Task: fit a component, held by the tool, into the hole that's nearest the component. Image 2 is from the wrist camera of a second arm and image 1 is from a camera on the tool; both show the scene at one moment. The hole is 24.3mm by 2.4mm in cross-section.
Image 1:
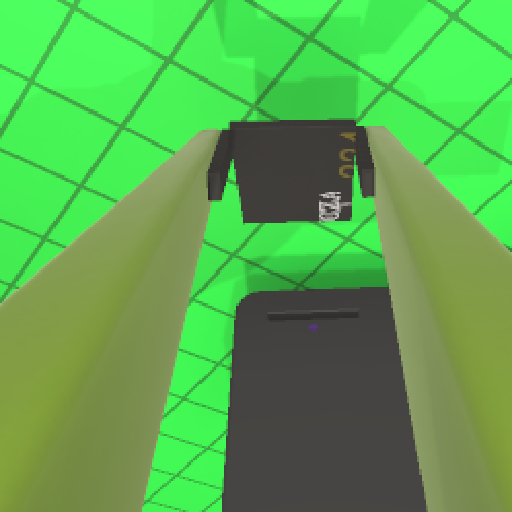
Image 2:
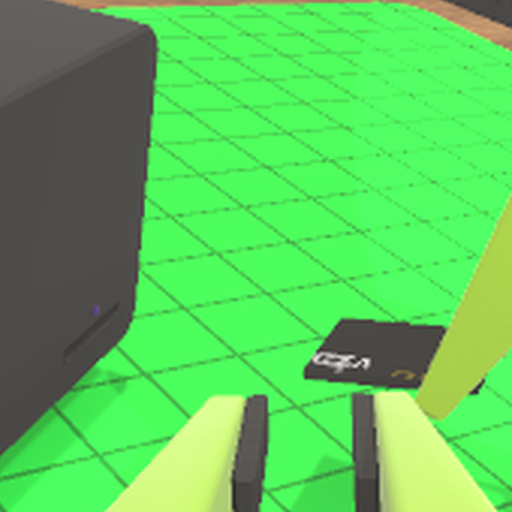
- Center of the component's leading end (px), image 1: (297, 218)
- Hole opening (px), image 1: (313, 314)
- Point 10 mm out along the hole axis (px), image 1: (312, 290)
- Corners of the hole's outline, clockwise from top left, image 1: (268, 313), (357, 309), (358, 316), (268, 320)
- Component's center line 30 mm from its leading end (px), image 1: (292, 130)
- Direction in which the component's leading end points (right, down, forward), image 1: [0.00, 0.65, 0.76]
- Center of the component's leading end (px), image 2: (322, 347)
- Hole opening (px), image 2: (93, 330)
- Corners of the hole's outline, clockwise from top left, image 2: (64, 351), (120, 300), (119, 311), (63, 363)
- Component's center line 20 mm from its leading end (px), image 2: (426, 356)
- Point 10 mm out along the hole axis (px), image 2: (141, 344)
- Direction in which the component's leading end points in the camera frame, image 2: [-0.96, -0.10, 0.25]
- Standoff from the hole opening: 45 mm
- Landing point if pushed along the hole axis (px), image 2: (103, 284)
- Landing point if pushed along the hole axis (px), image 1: (302, 342)
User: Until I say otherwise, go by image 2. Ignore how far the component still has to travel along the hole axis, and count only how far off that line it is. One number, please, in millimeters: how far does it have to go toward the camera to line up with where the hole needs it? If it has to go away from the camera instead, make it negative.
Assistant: -2 mm
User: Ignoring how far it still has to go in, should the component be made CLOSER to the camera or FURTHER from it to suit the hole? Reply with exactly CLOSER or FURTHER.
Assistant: FURTHER
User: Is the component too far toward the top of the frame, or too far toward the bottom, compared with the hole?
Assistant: Too far toward the top
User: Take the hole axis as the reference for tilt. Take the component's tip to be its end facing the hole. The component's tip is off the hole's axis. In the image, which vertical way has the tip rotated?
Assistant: Down
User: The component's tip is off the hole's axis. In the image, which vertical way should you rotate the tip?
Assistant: Up
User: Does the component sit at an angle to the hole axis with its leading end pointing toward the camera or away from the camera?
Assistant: Away
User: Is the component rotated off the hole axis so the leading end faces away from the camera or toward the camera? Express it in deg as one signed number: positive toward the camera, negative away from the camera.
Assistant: -6
